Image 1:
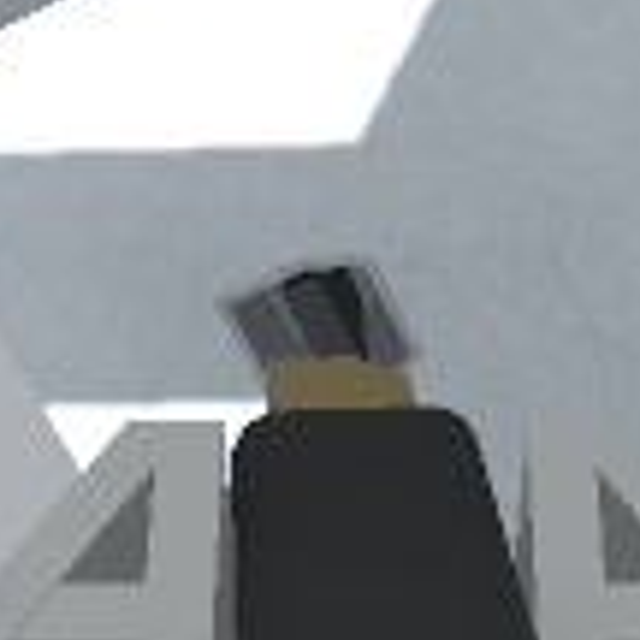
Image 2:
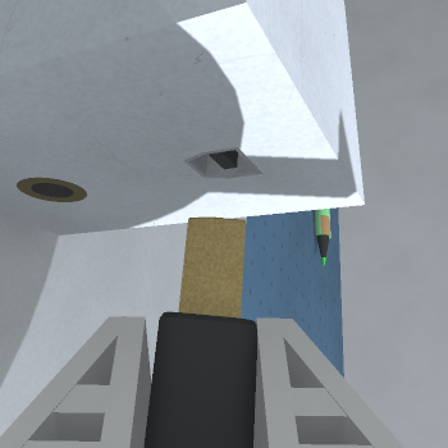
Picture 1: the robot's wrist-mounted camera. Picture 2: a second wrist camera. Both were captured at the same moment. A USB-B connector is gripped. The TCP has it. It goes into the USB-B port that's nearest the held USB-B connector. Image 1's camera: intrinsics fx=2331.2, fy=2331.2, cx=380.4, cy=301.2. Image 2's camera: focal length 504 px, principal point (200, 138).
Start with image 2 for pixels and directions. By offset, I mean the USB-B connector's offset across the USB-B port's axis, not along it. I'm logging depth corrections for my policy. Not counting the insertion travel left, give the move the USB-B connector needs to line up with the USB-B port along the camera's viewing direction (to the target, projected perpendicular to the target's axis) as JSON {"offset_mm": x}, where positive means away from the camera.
{"offset_mm": 1}
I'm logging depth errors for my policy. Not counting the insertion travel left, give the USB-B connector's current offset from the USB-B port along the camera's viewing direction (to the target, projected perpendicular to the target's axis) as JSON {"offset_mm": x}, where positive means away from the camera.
{"offset_mm": -1}
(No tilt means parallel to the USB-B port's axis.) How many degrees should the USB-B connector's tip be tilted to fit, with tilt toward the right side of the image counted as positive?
-2°
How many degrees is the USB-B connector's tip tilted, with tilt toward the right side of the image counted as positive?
2°
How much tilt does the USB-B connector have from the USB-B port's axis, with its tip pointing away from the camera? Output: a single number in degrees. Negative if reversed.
-1
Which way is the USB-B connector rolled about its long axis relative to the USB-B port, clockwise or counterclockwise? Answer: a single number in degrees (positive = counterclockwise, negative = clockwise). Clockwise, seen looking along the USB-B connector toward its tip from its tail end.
-26
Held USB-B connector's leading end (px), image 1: (338, 427)
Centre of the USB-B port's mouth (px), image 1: (325, 339)
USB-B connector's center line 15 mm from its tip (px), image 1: (359, 562)
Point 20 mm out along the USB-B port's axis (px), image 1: (332, 506)
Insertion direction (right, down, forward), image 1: [-0.04, -0.38, 0.93]
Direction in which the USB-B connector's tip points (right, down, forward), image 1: [-0.08, -0.36, 0.93]
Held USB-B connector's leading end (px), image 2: (216, 225)
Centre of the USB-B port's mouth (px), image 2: (221, 165)
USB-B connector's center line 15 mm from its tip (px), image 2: (206, 347)
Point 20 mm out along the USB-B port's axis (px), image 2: (216, 312)
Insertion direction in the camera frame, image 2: [0.05, -0.89, 0.45]
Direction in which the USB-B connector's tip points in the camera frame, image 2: [0.09, -0.90, 0.43]
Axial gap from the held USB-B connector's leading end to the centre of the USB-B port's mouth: 9 mm
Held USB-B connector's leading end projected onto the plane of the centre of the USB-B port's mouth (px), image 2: (218, 162)
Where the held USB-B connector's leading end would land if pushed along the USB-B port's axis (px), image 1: (334, 356)
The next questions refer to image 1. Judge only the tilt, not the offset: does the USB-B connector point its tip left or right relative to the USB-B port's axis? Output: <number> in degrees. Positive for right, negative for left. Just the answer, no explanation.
-2
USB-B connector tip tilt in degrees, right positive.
-2
